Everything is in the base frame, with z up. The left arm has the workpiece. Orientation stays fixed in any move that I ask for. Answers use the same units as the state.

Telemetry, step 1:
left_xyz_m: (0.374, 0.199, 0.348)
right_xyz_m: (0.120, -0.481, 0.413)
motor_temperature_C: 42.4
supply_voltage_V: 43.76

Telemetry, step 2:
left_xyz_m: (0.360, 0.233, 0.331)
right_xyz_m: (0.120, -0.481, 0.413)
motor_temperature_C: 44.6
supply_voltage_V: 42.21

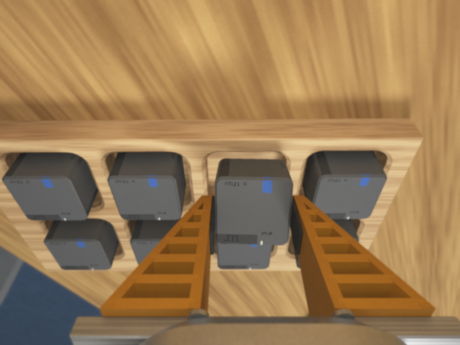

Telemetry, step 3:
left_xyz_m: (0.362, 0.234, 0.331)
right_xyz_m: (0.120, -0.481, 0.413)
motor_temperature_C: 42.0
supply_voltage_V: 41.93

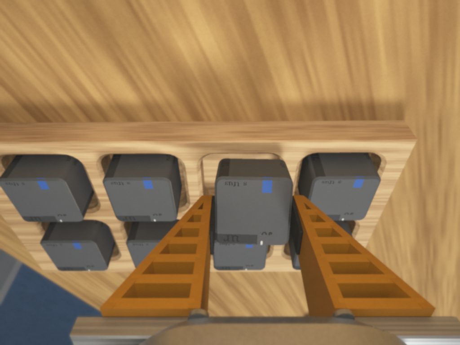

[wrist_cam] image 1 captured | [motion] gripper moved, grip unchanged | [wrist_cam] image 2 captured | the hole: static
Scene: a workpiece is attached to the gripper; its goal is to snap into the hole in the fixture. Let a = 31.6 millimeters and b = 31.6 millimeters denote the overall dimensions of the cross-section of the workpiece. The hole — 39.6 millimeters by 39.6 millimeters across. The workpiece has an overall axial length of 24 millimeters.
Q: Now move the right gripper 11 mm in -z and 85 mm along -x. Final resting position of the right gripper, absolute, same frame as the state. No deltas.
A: (0.035, -0.481, 0.402)
